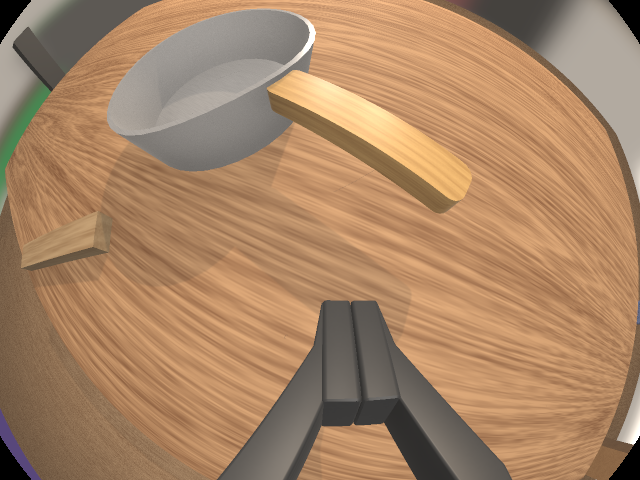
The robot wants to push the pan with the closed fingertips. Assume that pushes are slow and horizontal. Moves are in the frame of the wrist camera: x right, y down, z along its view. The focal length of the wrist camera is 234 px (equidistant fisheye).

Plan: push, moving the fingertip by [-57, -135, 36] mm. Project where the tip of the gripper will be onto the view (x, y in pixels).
[244, 69]

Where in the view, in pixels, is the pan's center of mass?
[219, 87]

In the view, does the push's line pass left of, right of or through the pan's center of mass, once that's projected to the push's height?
Right of it

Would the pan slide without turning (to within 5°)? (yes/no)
no

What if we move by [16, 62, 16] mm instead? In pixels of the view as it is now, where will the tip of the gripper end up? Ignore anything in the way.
[369, 416]

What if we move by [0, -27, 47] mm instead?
[338, 241]
